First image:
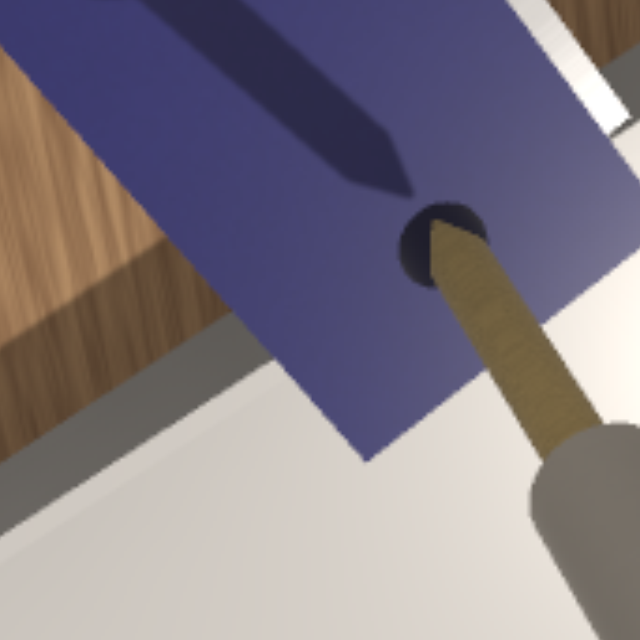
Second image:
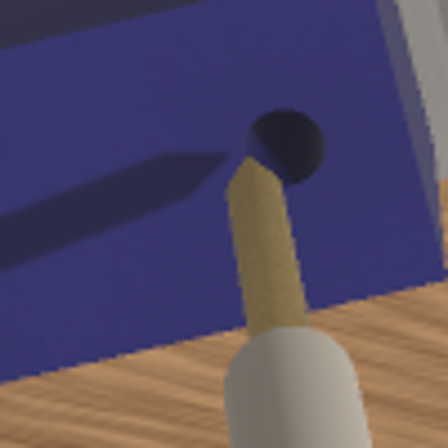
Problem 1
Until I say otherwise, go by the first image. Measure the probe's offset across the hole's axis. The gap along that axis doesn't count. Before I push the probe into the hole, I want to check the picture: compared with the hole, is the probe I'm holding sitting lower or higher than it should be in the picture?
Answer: higher

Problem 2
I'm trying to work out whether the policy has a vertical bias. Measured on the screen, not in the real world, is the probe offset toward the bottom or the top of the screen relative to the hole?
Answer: Top

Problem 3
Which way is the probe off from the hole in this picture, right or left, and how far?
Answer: Left, 1 mm

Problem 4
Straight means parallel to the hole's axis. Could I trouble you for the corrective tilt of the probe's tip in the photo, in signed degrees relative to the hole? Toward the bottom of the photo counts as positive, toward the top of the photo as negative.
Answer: +5°

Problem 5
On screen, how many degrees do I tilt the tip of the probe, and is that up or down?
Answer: 5°, down

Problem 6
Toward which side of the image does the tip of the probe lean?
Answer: Left

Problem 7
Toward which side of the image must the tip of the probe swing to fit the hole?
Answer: Right

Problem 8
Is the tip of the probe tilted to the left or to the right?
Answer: The tip is tilted to the left.
